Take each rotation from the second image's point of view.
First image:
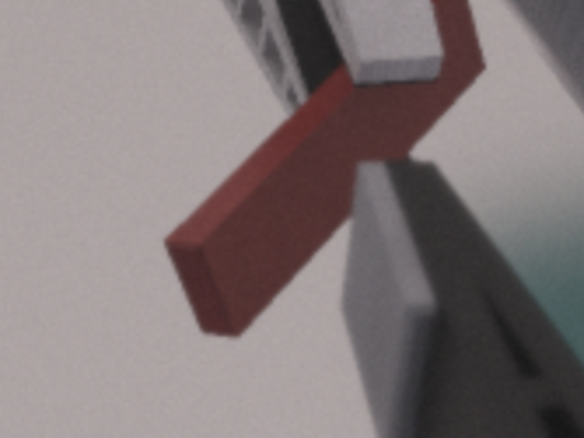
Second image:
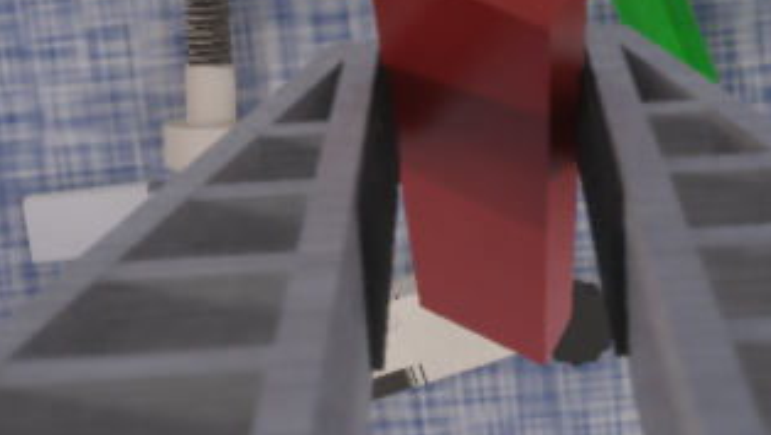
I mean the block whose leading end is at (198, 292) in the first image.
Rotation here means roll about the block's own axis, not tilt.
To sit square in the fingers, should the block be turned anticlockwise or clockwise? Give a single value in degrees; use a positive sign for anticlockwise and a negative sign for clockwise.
30.5
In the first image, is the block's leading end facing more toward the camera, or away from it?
Toward
